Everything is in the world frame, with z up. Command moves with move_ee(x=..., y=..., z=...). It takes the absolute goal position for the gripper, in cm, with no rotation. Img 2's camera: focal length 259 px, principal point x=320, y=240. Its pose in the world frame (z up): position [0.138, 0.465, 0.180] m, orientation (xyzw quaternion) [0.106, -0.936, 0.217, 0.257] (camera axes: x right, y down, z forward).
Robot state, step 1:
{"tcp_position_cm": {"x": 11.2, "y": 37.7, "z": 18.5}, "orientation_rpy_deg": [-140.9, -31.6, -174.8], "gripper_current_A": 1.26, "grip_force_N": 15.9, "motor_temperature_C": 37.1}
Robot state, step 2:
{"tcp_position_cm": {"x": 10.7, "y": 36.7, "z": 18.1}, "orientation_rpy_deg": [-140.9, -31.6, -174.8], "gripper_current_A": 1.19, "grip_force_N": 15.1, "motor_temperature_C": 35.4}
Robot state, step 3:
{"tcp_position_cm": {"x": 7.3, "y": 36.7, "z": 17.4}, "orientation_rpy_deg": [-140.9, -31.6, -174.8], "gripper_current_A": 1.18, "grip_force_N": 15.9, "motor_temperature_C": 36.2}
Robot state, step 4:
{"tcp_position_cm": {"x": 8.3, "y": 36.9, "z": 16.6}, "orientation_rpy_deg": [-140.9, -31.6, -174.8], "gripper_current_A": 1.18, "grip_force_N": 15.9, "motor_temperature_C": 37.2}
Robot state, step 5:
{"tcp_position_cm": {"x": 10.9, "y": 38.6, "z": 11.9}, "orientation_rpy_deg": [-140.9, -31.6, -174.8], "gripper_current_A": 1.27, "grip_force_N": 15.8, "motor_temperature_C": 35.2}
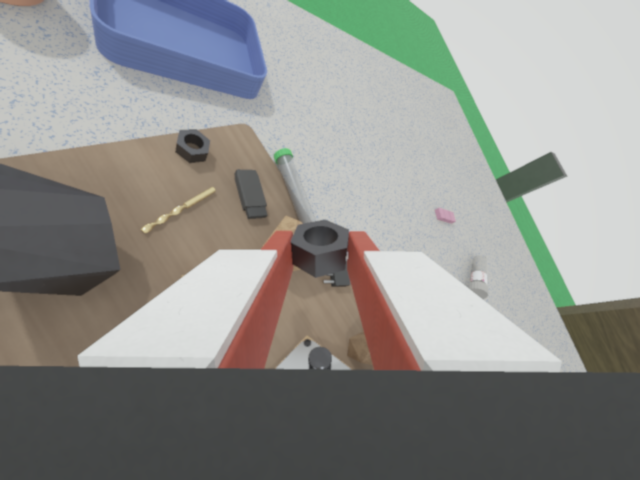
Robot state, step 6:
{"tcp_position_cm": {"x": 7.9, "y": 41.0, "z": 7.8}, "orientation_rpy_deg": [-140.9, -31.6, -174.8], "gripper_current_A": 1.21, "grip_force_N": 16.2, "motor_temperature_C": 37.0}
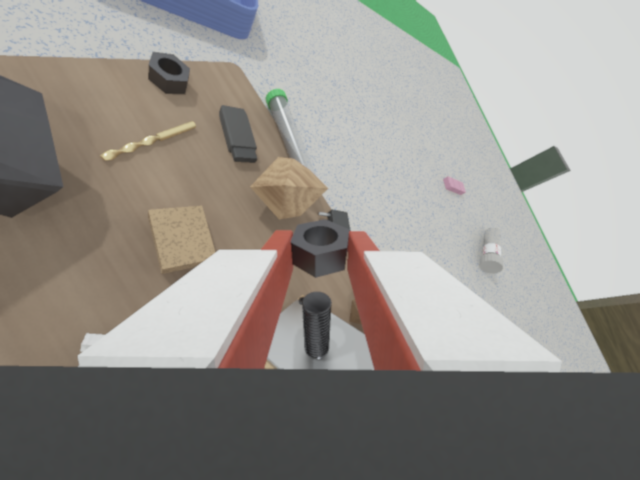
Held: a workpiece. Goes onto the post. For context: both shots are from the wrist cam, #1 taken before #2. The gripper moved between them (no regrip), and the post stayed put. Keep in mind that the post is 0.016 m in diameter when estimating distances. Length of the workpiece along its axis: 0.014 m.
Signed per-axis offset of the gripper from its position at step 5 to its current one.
{"x": -3.0, "y": 2.4, "z": -4.1}
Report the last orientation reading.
[-140.9, -31.6, -174.8]
